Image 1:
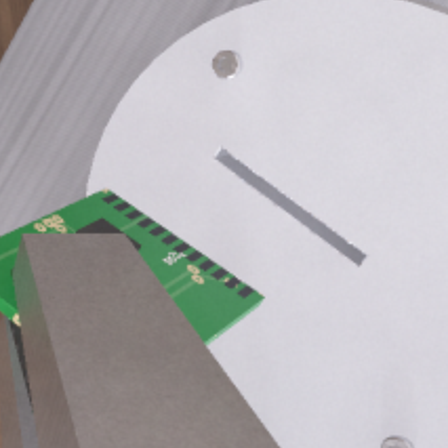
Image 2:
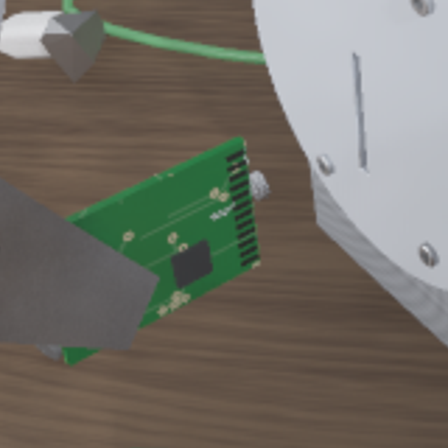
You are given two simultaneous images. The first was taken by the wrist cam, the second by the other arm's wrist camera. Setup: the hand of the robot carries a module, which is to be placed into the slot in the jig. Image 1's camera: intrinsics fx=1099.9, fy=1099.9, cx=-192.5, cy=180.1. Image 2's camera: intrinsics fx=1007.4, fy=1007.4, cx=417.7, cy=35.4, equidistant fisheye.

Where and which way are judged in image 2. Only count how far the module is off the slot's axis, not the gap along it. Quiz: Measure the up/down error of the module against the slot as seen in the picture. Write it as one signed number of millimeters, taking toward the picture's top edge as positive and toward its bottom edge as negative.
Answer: -4.8 mm
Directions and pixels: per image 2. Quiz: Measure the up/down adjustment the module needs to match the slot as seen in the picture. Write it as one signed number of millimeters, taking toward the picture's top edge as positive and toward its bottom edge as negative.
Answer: +4.8 mm
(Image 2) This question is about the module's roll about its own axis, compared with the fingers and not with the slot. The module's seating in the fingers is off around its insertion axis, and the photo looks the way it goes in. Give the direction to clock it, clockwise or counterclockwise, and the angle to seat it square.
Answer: counterclockwise, 3.5°
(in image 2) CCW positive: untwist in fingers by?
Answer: +3.5°
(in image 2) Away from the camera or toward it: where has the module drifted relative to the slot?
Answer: Toward it
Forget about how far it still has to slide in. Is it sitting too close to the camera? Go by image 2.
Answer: Yes
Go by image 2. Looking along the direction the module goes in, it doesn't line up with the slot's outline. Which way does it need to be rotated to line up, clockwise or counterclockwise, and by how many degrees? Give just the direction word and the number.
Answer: clockwise 3.2
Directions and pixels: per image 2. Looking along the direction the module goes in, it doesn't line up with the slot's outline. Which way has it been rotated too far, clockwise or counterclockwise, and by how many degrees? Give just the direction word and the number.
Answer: counterclockwise 3.2
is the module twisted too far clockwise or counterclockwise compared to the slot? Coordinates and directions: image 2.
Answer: counterclockwise
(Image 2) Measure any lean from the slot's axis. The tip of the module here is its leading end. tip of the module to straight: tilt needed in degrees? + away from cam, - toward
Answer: -6.1°
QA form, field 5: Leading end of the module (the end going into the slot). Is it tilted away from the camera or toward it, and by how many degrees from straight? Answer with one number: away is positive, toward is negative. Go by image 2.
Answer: 6.1°
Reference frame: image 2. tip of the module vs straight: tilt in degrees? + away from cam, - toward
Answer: +6.1°
